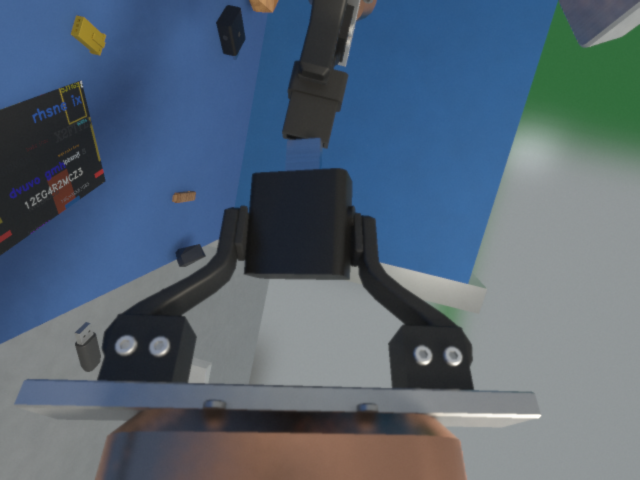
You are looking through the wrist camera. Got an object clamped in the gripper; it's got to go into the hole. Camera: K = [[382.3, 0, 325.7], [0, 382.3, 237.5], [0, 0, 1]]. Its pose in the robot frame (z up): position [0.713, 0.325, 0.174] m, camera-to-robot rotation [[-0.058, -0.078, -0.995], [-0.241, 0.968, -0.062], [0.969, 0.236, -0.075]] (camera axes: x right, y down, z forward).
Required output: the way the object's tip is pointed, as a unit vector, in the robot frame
[-0.13, -0.97, -0.21]

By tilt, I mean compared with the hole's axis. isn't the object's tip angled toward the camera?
no

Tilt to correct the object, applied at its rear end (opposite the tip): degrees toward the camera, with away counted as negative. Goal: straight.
-9°

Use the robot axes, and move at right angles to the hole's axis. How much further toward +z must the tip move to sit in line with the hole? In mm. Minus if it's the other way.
-1

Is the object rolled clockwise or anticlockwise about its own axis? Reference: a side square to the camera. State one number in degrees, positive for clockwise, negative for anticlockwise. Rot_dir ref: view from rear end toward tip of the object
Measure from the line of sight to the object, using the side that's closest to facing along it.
-18

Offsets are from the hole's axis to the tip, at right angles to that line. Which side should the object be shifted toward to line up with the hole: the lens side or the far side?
the far side

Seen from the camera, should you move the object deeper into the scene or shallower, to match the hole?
Deeper

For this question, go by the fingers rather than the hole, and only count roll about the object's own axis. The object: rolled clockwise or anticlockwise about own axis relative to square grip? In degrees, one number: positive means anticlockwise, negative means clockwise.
+19

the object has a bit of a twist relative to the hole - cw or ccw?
ccw

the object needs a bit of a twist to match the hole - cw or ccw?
cw
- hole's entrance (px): (305, 140)
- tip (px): (304, 140)
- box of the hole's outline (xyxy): [286, 133, 324, 146]
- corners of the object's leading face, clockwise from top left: (287, 140), (319, 137), (321, 141), (290, 143)
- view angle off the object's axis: 64 degrees
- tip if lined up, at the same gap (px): (304, 144)
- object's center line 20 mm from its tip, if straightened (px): (292, 195)
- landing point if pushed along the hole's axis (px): (305, 137)
